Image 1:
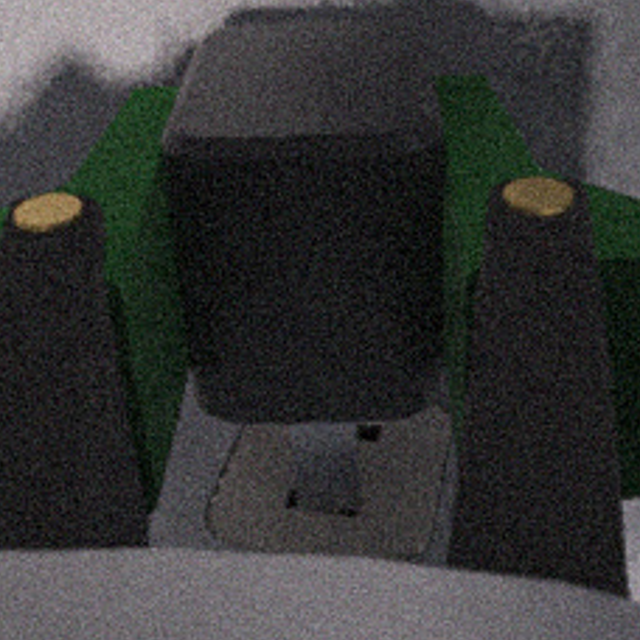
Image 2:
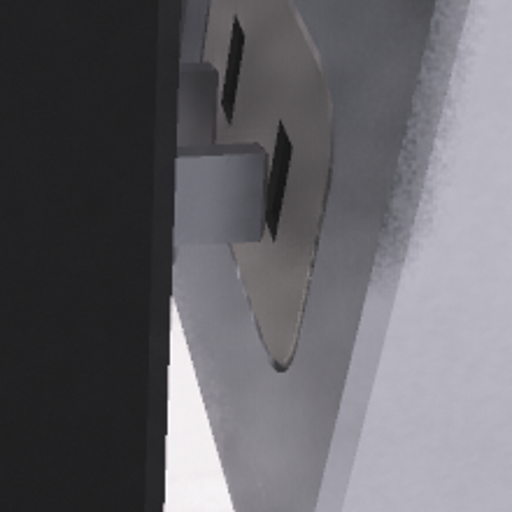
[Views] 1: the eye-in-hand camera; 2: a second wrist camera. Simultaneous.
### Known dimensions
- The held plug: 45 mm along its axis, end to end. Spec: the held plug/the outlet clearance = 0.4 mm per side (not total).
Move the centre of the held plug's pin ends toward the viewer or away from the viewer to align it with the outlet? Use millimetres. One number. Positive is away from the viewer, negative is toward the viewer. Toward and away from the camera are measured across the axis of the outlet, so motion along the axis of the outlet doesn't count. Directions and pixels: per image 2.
+2
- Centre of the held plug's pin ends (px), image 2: (239, 146)
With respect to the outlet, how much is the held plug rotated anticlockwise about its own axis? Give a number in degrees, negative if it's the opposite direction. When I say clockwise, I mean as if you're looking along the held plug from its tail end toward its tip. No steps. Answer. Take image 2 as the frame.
+11
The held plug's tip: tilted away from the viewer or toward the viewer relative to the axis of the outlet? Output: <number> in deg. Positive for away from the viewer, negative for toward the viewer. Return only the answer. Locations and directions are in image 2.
-1
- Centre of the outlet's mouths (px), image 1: (335, 465)
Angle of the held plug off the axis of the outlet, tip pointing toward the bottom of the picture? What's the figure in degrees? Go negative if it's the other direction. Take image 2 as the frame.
-2
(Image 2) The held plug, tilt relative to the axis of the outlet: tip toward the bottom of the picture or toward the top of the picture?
Up
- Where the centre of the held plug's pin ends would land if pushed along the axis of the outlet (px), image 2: (262, 146)
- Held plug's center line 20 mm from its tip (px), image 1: (320, 313)
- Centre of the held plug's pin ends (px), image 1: (330, 468)
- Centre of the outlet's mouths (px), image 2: (253, 123)
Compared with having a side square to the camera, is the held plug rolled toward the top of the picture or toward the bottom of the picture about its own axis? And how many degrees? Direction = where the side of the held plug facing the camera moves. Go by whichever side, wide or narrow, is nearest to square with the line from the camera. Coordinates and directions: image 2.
27° down
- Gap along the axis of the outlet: 2 mm
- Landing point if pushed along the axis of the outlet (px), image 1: (330, 479)
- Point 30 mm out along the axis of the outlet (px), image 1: (333, 225)
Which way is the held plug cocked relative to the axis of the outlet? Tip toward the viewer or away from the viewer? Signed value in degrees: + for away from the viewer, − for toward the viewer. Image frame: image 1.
0
